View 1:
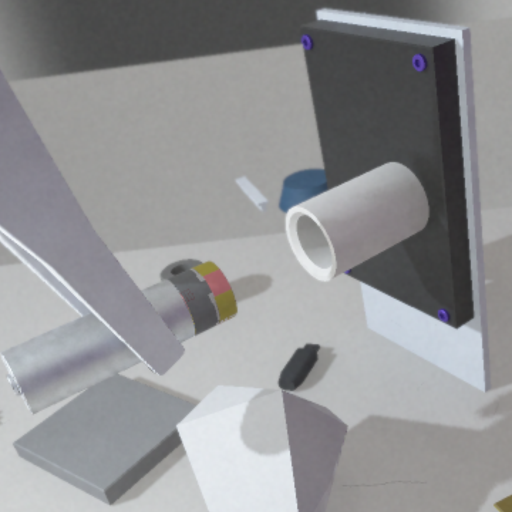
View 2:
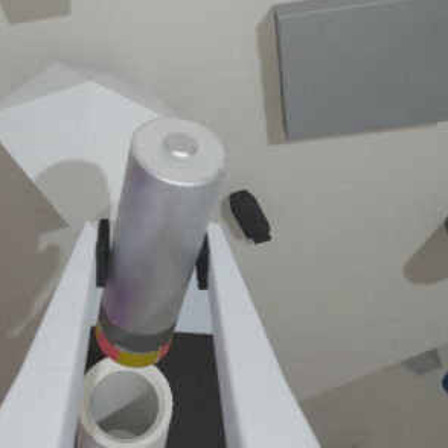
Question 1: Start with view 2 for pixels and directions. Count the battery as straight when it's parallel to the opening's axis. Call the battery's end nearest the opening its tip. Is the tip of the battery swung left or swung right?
It's swung left.
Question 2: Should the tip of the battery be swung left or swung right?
It should be swung right.
